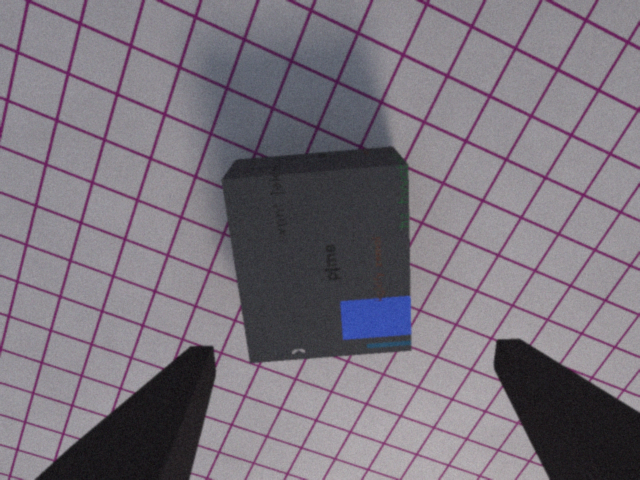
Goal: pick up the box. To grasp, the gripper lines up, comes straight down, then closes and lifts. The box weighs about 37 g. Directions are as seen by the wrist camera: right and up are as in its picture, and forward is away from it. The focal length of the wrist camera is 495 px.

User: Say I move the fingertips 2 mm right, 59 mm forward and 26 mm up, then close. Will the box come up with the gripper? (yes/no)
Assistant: no

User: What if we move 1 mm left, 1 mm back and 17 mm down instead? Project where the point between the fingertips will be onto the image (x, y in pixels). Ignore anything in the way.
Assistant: [352, 419]

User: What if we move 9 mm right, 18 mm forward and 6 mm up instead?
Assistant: [380, 323]
